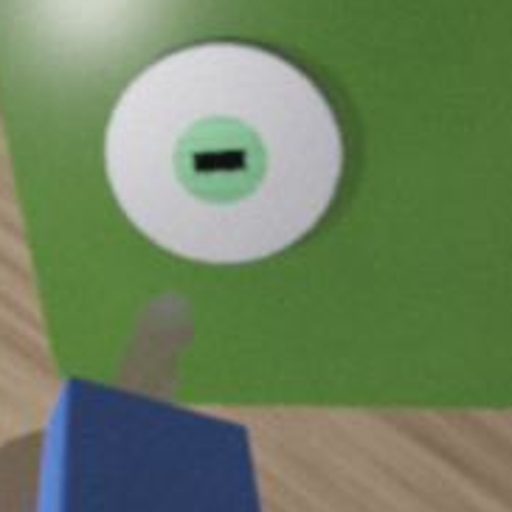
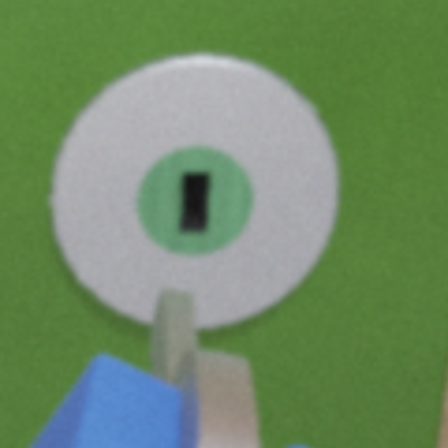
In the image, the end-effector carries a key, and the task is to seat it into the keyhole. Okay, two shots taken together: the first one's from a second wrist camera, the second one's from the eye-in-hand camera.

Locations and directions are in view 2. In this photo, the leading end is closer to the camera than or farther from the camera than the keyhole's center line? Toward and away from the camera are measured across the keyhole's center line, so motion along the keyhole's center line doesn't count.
Closer
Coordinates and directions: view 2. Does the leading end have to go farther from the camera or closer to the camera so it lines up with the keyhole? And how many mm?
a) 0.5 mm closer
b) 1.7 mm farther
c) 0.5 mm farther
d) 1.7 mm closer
b
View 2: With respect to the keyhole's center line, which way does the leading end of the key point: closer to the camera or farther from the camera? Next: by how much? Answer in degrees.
Farther, 1.8°
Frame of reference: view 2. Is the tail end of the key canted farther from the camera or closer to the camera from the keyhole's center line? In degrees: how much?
Closer, 1.8°
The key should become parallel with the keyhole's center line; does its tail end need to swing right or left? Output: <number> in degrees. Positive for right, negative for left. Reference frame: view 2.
2.0
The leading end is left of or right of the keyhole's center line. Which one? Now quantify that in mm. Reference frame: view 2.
Left, 4.2 mm
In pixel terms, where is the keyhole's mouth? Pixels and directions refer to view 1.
[219, 160]
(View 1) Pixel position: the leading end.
[177, 302]
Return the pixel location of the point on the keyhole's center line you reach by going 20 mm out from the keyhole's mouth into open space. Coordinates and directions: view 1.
[193, 231]
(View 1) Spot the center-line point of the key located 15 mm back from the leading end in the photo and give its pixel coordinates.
[149, 380]
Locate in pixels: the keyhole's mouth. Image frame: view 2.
[195, 202]
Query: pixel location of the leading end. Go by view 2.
[169, 310]
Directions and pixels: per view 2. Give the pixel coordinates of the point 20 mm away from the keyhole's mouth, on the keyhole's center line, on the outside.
[210, 279]
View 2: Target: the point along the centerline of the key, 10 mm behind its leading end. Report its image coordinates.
[171, 359]
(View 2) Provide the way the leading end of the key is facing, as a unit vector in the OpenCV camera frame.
[0.06, -0.48, 0.87]
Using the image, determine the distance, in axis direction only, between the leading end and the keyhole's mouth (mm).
28.8 mm
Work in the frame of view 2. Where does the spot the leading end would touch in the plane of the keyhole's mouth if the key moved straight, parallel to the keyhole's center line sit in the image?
[153, 194]
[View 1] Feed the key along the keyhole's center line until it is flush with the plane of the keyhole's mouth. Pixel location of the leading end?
[215, 192]
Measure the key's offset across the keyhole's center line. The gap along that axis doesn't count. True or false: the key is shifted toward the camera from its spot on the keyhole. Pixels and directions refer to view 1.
False
